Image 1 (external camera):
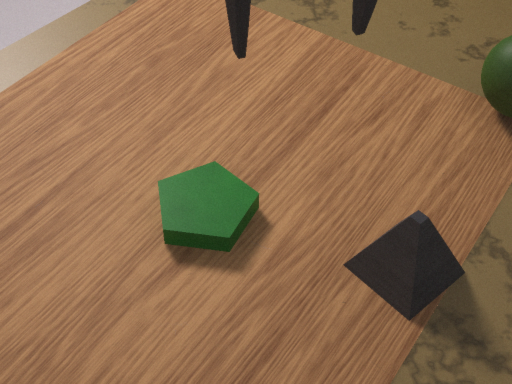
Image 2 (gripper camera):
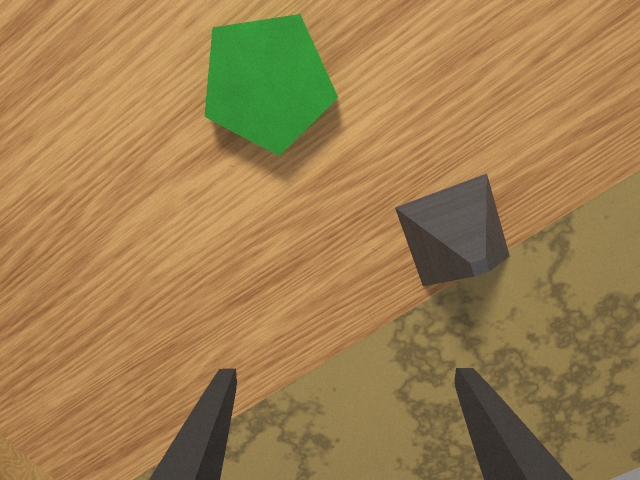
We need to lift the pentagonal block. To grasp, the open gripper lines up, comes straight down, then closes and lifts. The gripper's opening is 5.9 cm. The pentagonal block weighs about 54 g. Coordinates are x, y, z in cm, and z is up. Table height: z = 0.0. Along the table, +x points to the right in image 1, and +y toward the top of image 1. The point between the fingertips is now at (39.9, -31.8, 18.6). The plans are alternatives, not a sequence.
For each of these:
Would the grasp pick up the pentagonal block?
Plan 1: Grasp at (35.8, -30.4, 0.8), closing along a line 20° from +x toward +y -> No
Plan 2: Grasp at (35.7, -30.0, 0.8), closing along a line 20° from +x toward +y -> No
